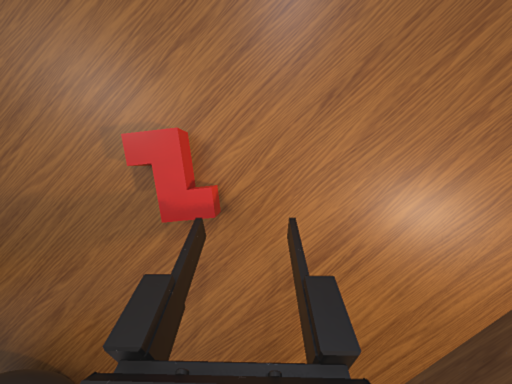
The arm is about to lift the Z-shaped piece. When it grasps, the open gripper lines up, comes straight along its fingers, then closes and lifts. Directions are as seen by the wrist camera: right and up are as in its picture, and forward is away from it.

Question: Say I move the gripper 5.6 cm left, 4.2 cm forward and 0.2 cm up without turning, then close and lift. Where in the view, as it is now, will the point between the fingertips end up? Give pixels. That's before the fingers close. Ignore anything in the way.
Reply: (194, 217)

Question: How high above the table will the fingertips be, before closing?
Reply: 0.7 cm

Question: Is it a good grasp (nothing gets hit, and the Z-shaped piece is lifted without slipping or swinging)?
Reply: Yes.
